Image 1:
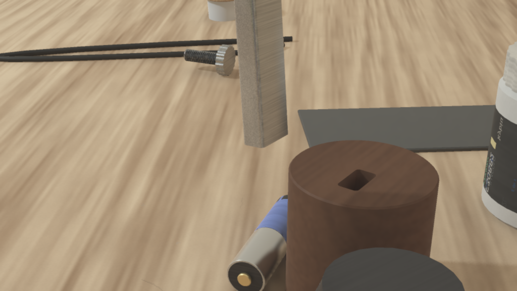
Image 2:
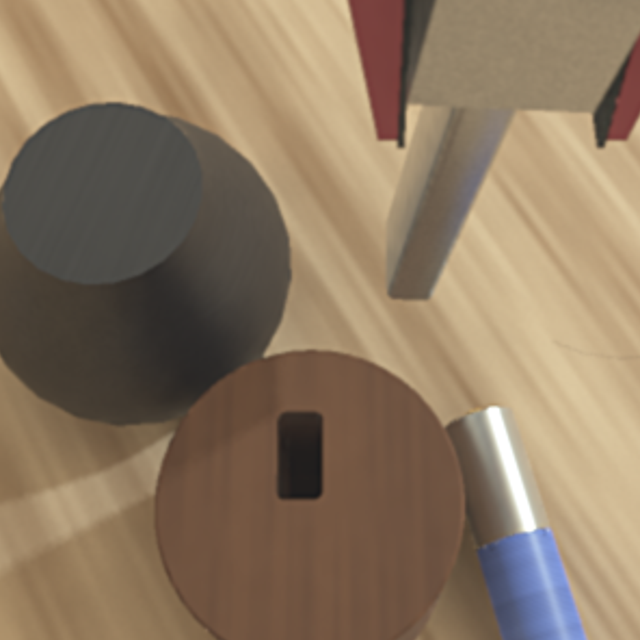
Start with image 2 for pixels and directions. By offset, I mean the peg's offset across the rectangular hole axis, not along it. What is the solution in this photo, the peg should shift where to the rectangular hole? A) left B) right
A
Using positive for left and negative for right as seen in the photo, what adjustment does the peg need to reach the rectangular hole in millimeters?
+17.1 mm
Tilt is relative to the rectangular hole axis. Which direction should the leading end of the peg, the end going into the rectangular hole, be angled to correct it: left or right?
right
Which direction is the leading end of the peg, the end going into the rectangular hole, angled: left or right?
left
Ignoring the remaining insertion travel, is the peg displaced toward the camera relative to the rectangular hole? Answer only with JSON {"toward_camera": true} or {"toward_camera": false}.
{"toward_camera": false}
